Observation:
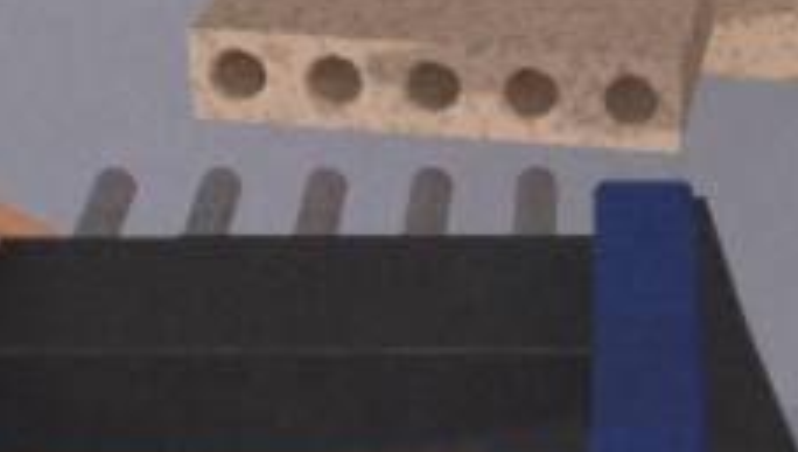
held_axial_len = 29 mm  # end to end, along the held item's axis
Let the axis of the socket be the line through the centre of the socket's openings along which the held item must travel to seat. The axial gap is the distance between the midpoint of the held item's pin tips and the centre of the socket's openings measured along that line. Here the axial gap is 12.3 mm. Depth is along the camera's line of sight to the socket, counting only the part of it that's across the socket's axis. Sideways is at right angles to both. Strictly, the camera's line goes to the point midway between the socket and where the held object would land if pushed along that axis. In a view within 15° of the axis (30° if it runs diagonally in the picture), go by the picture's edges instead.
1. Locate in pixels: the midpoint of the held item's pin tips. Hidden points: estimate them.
[326, 185]

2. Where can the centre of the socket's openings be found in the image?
[432, 89]

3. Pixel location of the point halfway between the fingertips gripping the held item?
[297, 298]

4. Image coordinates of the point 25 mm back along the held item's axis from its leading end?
[282, 372]

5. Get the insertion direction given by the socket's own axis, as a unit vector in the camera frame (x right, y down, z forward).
[0.15, -0.44, 0.89]

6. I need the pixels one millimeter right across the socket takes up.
12.5

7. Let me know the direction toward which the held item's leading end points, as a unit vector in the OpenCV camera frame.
[-0.01, -0.46, 0.89]

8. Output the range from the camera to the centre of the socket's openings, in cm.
17.8 cm

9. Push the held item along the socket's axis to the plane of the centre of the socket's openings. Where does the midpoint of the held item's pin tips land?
[367, 112]

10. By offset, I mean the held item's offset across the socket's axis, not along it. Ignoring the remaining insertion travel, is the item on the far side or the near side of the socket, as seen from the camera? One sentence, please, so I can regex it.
It is on the far side.

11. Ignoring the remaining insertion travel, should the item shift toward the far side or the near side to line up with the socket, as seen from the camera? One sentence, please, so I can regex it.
It should shift toward the near side.

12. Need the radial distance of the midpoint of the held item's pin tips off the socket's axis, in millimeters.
6.0 mm
